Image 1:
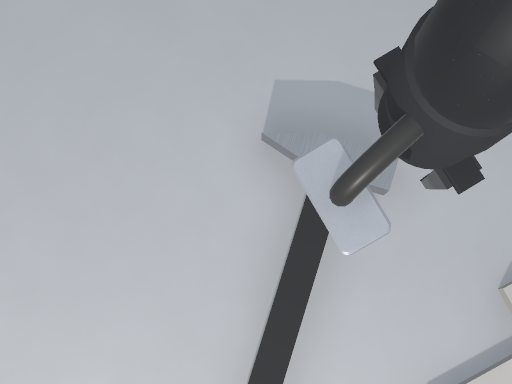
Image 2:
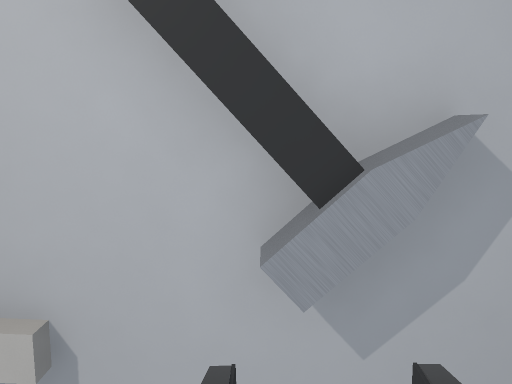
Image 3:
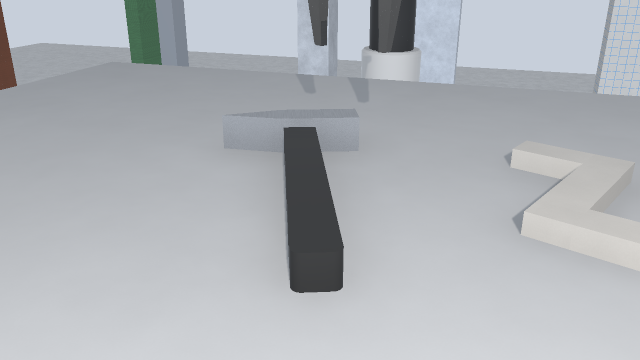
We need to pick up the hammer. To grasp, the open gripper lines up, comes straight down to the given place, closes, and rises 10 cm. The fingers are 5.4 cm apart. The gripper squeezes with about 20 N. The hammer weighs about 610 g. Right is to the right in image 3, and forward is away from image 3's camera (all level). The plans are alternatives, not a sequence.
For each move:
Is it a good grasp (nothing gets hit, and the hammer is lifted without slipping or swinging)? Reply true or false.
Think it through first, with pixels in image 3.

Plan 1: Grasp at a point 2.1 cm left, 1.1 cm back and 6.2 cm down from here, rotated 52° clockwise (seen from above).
Open fingertips: (324, 117) and (325, 135)
Their height above the table: 1.7 cm
Way in: clear.
The fingers overlap it by 1.1 cm from their tips.
Width at the pads: 2.8 cm
Once gripped, the pads press on it head-on.
Weight: about 610 g
Center of mass: (303, 135), 2.2 cm horizontally from the middle of where it's gripped
The pads can hold that.
Answer: true

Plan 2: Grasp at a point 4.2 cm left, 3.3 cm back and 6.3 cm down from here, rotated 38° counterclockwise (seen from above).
Open fingertips: (264, 135) and (332, 135)
Their height above the table: 1.6 cm
Way in: clear.
The fingers overlap it by 0.5 cm from their tips.
Width at the pads: 2.5 cm
Once gripped, the pads press on it head-on.
Weight: about 610 g
Center of mass: (303, 135), 0.7 cm horizontally from the middle of where it's gripped
The pads can hold that.
Answer: true

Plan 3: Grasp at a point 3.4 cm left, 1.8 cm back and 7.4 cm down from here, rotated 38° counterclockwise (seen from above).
Open fingertips: (276, 142) and (342, 142)
Their height above the table: 0.5 cm
Way in: a finger hits the hammer at (275, 114).
Answer: false
